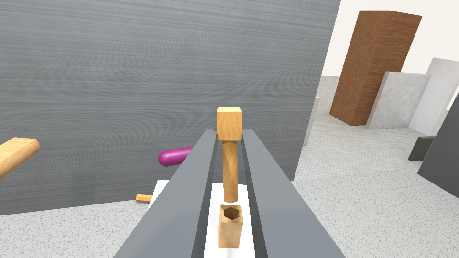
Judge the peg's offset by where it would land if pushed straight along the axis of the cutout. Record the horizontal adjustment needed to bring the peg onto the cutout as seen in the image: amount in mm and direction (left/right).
1.6 mm right
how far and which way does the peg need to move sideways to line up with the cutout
1.6 mm right
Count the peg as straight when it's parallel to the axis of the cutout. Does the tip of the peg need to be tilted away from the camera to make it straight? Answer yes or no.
yes
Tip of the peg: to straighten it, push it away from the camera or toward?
Away
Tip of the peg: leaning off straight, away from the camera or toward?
Toward
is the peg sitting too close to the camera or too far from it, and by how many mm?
too far from the camera, 4.0 mm
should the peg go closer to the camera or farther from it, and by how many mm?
closer to the camera, 4.0 mm
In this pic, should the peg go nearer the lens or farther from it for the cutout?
Nearer
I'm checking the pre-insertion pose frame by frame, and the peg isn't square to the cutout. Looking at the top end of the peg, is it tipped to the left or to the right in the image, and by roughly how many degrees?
To the left, about 8°
